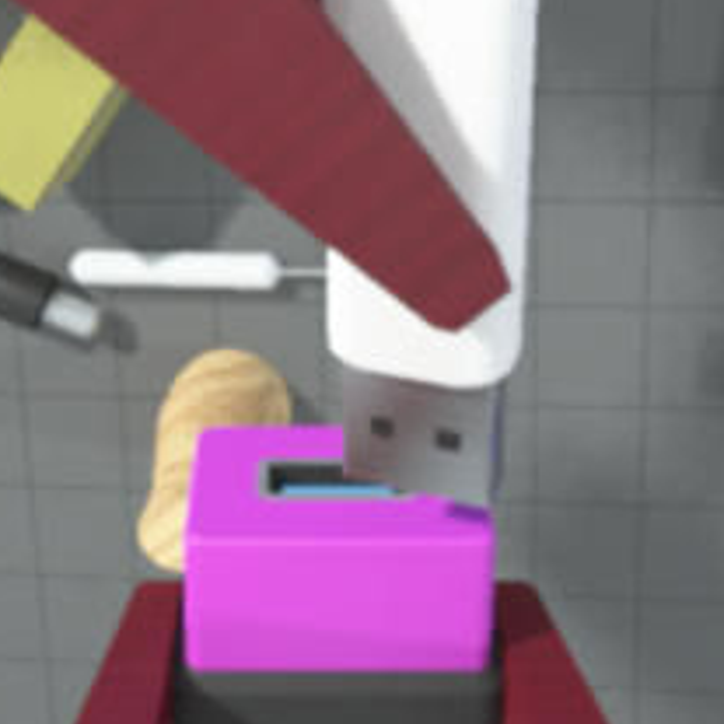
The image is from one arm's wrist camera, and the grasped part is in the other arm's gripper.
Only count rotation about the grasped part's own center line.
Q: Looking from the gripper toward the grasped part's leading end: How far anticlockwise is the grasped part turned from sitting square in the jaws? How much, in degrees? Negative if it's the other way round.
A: -22

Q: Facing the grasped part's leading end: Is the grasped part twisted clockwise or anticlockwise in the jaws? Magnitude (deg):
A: anticlockwise, 22°

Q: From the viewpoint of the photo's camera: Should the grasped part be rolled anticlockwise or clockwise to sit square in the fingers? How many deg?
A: anticlockwise, 22°

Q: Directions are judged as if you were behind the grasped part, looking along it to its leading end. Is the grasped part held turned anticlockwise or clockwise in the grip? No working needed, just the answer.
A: clockwise
